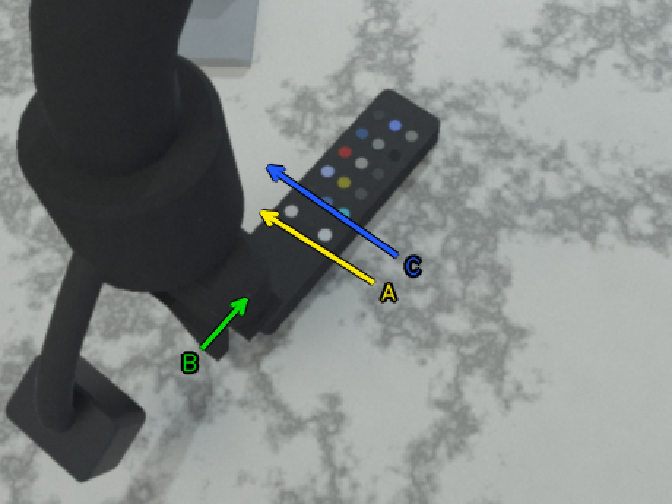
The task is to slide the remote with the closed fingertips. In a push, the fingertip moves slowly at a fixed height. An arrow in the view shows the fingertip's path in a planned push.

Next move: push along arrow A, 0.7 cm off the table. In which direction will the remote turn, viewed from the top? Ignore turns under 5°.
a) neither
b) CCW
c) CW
c
